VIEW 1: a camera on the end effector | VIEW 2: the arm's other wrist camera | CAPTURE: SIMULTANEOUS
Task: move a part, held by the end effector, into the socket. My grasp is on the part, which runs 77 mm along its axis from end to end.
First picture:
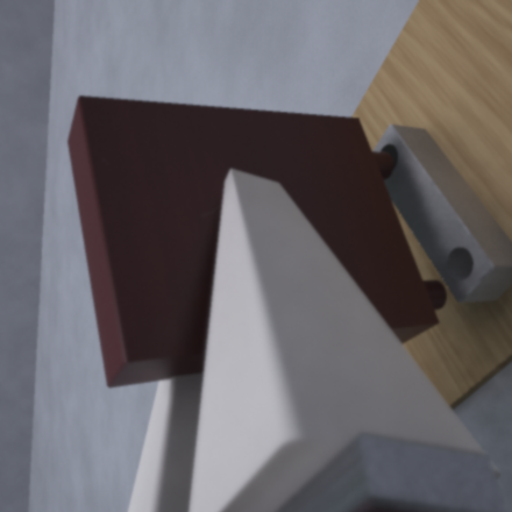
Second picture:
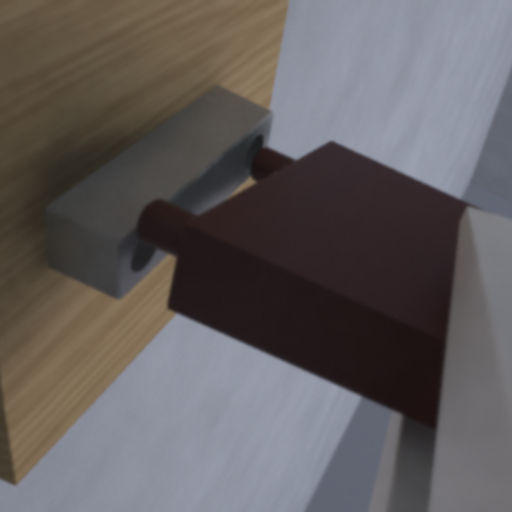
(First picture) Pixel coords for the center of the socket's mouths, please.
(421, 207)

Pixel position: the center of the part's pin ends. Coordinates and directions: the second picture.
(210, 187)

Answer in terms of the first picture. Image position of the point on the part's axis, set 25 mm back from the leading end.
(325, 229)

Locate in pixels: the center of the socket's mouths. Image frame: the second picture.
(205, 196)

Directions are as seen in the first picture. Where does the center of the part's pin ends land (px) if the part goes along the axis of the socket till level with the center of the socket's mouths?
(415, 227)

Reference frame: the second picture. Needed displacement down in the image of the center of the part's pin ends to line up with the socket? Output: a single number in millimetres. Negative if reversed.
1.9

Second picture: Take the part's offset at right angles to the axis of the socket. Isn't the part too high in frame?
Yes

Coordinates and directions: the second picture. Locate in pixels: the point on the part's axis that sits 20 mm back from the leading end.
(317, 235)

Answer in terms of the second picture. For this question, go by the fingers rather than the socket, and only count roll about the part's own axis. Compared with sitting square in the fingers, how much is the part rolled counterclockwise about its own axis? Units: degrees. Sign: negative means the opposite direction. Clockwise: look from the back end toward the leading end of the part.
-14

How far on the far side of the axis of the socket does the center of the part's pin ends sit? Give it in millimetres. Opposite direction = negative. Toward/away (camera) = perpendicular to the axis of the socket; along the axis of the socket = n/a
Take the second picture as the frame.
-4.8

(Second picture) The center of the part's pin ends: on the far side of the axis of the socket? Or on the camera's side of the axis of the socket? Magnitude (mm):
4.8 mm to the camera's side

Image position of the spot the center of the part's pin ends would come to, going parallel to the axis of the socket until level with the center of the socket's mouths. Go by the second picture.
(200, 182)

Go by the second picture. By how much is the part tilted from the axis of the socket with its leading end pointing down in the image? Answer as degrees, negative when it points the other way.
1

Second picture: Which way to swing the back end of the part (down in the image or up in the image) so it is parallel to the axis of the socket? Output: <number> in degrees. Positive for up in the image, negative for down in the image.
-1

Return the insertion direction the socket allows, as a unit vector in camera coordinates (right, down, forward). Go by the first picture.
[0.88, -0.01, 0.48]

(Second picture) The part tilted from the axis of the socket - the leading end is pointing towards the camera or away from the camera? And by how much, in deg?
2° away

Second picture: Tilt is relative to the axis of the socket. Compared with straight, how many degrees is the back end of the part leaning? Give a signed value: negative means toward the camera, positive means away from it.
-2°

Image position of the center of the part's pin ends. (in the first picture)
(410, 227)

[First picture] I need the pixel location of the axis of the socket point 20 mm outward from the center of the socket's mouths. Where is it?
(355, 204)

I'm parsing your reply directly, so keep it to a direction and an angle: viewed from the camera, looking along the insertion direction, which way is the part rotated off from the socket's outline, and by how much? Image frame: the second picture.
clockwise 14°

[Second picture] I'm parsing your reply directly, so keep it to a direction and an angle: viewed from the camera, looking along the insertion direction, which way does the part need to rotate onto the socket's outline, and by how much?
counterclockwise 14°

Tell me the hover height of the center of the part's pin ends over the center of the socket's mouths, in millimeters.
1.7

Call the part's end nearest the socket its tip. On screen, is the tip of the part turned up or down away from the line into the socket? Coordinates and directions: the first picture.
up

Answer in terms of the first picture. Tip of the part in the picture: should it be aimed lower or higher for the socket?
lower
